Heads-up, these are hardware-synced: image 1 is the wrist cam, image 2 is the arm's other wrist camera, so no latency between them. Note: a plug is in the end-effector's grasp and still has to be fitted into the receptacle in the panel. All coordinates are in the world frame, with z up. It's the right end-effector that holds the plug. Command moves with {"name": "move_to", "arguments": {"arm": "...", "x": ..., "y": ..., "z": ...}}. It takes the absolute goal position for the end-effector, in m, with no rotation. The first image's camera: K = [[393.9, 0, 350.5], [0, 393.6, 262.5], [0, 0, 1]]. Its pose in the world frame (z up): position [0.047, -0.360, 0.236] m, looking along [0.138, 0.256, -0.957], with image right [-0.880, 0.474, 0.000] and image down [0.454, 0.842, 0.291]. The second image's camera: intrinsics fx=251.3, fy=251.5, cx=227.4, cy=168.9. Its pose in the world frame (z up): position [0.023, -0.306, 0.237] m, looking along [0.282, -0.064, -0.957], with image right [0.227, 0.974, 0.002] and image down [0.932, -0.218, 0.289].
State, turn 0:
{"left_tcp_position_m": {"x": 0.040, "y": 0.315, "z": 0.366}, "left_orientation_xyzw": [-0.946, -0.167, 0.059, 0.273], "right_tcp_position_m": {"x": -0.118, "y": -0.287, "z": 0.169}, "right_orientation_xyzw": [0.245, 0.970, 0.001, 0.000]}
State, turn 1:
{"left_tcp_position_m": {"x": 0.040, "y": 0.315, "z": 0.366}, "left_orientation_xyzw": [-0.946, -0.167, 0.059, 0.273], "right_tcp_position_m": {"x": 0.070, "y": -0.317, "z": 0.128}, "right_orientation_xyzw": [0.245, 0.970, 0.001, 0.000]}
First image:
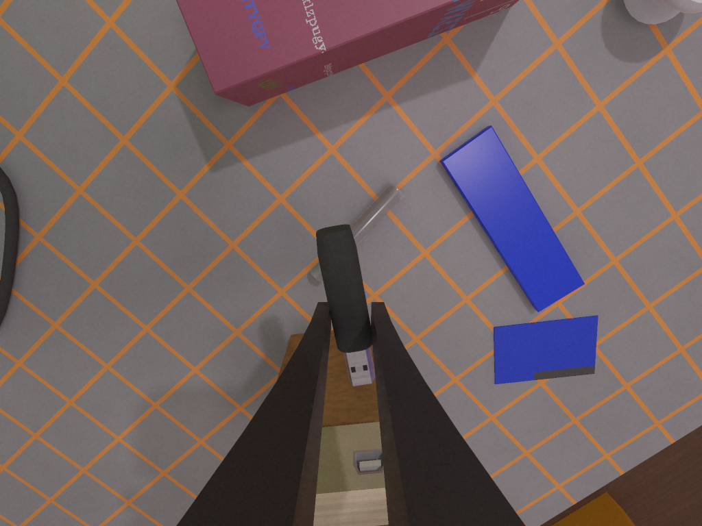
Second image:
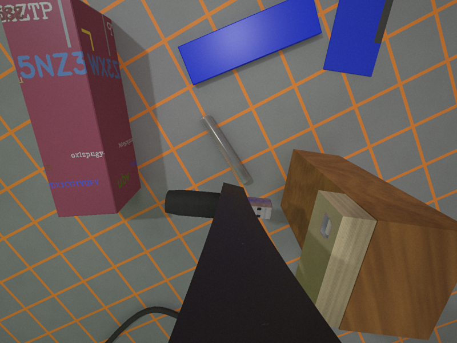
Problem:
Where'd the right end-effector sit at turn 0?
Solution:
{"x": -0.118, "y": -0.287, "z": 0.169}
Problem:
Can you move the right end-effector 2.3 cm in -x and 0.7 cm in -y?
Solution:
{"name": "move_to", "arguments": {"arm": "right", "x": 0.047, "y": -0.324, "z": 0.128}}
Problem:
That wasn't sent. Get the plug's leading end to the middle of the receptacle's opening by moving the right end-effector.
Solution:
{"name": "move_to", "arguments": {"arm": "right", "x": 0.079, "y": -0.296, "z": 0.137}}
